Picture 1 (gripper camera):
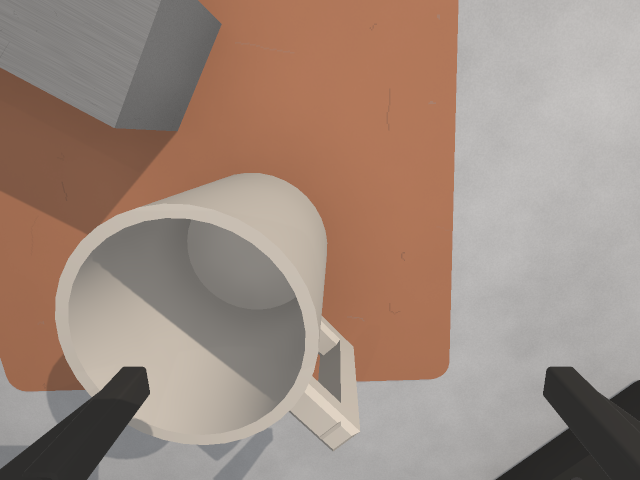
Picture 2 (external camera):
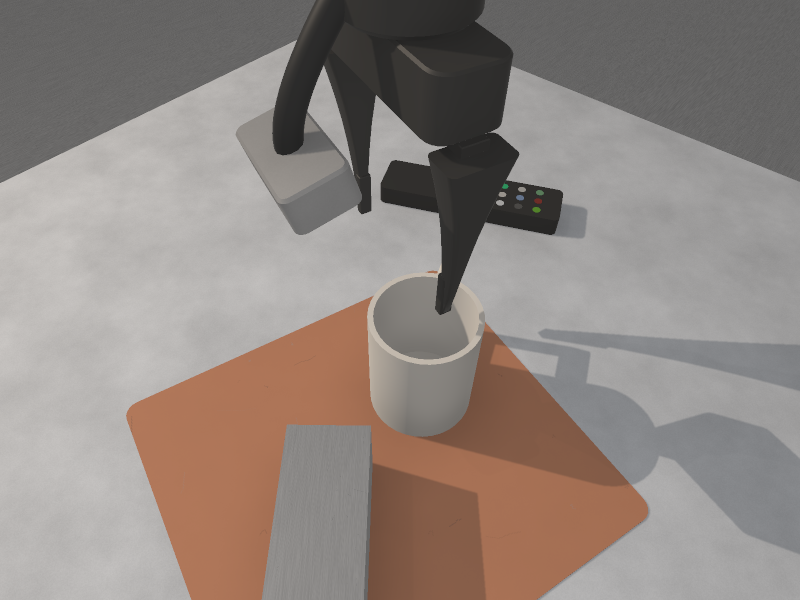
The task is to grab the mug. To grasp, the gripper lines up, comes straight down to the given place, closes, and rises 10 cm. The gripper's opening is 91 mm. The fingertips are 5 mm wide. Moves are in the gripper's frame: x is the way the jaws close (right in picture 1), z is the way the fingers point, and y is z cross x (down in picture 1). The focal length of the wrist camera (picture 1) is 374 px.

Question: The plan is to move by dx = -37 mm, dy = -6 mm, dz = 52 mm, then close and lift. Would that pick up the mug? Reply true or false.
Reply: true
